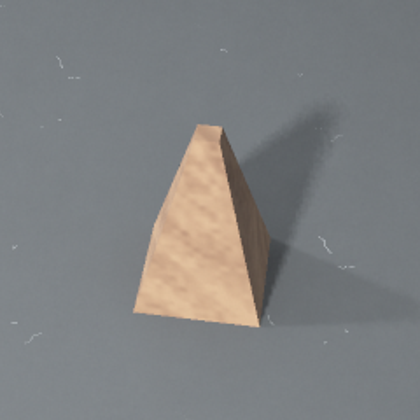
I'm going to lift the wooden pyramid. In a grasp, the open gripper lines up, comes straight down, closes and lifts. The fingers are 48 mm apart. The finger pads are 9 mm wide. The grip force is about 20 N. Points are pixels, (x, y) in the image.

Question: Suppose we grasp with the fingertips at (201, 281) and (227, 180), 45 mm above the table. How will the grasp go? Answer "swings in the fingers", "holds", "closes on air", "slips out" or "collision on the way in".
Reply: collision on the way in
